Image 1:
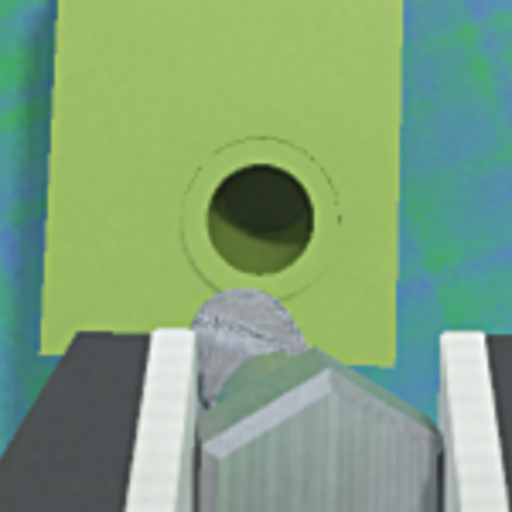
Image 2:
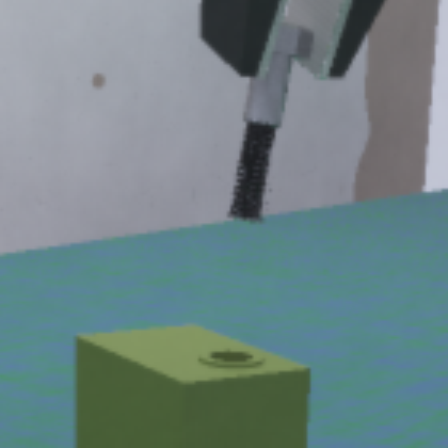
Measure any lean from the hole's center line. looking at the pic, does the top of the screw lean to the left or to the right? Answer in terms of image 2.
right
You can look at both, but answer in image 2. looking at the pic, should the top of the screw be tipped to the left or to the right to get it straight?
left
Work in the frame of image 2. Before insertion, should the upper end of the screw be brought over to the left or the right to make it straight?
left
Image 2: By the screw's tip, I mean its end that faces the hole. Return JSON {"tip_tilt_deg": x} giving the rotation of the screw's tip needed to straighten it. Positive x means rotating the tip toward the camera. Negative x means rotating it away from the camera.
{"tip_tilt_deg": -5}
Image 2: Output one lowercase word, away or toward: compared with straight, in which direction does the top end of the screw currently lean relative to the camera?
away
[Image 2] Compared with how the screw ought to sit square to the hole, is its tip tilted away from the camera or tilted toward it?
Toward it
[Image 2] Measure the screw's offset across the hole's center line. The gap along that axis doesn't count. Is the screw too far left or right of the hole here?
right
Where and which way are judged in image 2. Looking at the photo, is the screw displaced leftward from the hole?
No
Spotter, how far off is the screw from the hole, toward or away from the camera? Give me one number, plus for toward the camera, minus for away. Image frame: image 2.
+3.6 mm
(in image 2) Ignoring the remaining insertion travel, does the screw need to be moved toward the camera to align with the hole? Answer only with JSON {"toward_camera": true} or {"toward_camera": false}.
{"toward_camera": false}
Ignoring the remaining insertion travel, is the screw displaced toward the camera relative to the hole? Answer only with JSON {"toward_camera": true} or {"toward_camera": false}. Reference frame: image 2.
{"toward_camera": true}
